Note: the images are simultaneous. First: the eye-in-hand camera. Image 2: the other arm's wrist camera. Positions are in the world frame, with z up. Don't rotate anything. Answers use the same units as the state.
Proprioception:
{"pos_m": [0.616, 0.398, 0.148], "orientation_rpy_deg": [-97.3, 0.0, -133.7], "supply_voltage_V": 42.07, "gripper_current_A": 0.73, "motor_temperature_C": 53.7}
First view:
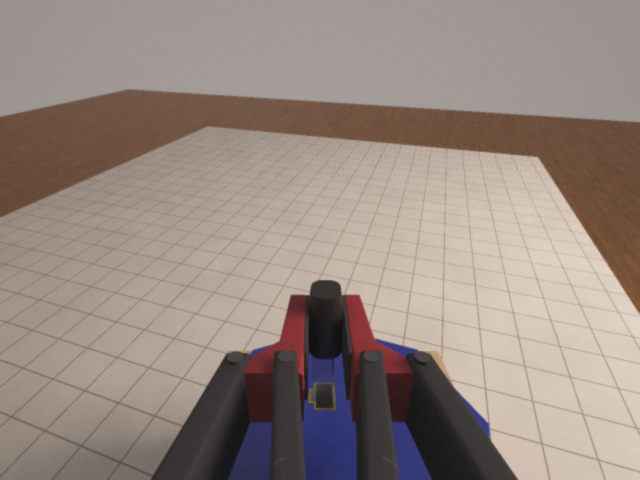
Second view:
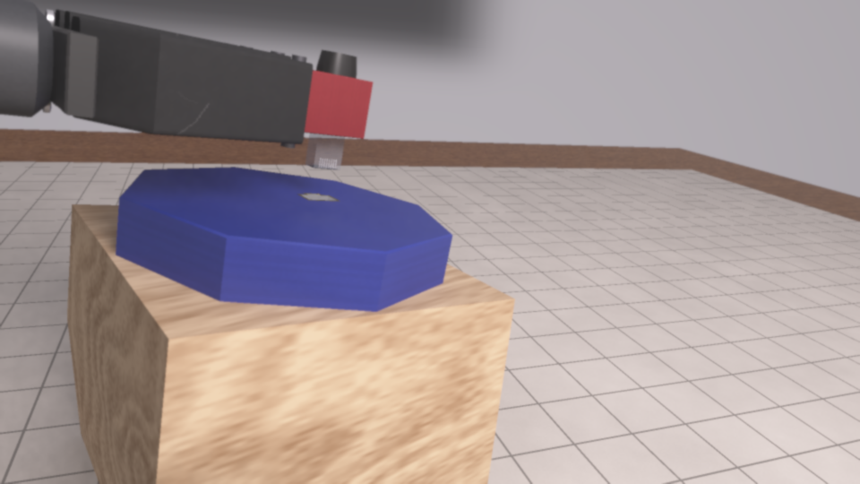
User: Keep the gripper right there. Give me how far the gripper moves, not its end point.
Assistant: [0.000, 0.000, 0.000]
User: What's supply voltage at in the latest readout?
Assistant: 42.07 V
